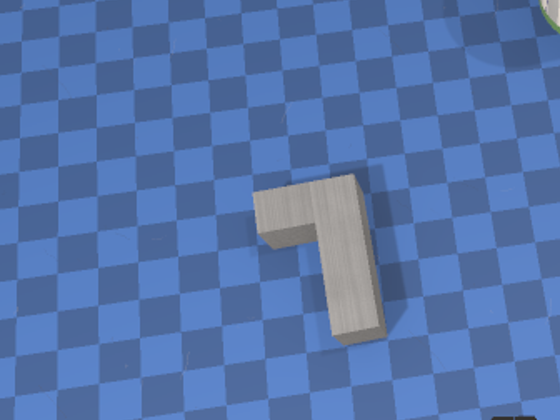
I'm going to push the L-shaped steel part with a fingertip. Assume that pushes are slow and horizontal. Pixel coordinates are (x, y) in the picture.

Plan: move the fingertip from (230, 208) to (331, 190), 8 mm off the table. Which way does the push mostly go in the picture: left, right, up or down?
right

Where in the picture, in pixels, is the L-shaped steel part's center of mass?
(333, 248)

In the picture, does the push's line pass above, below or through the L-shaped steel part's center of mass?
Above it

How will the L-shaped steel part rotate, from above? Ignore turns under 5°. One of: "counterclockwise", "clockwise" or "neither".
clockwise
